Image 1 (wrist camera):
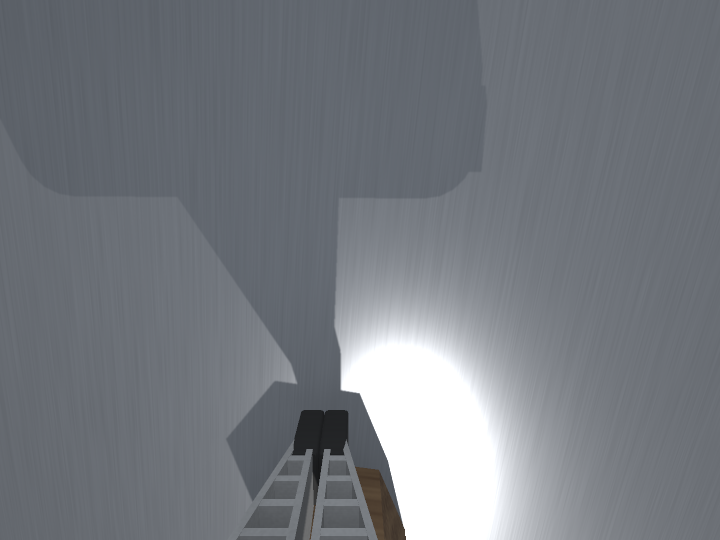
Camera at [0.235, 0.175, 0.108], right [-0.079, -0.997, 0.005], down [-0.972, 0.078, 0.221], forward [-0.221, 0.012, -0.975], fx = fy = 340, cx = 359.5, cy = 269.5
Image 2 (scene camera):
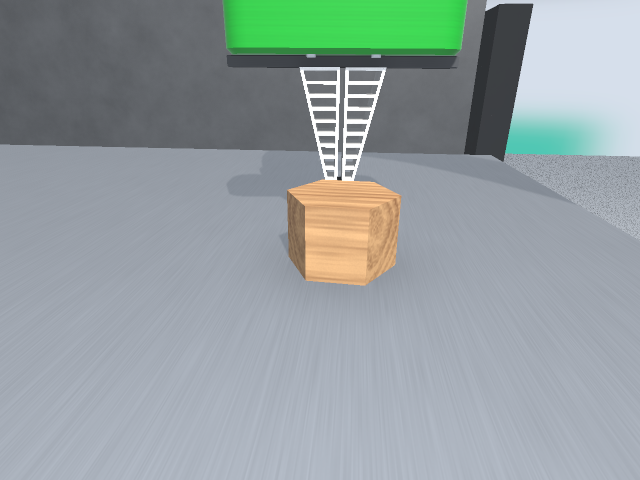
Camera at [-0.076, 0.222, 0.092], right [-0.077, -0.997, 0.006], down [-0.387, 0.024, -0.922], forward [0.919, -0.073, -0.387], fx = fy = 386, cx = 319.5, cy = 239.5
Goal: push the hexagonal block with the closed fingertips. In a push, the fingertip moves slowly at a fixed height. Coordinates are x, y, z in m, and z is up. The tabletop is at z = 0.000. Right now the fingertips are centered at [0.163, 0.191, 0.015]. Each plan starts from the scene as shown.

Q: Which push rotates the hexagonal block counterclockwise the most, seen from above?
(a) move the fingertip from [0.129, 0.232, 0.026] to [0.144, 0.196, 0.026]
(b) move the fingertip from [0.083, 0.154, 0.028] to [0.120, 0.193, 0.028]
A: (b)

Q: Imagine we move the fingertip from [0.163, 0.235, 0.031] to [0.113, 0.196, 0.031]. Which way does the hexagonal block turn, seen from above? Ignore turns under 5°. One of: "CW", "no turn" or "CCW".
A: no turn

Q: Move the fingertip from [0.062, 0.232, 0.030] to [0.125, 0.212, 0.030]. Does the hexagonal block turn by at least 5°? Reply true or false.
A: true

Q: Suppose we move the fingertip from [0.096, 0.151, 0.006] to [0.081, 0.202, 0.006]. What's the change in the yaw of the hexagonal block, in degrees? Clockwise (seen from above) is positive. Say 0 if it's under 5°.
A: 26

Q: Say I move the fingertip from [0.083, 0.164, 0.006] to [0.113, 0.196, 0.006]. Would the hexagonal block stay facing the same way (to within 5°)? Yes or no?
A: Yes
